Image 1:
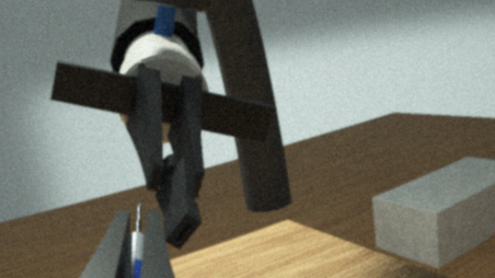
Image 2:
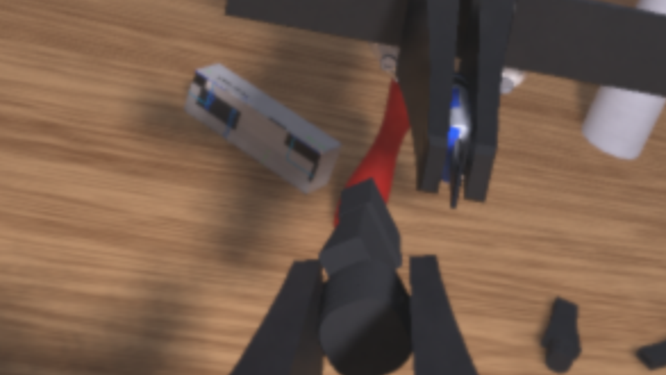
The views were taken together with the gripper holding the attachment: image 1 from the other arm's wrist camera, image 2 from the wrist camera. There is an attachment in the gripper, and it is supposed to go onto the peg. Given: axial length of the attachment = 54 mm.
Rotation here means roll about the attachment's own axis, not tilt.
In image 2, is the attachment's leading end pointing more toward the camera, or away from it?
away

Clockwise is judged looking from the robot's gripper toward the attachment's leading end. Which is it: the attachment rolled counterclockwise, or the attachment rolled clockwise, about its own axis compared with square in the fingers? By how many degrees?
counterclockwise, 21.8°
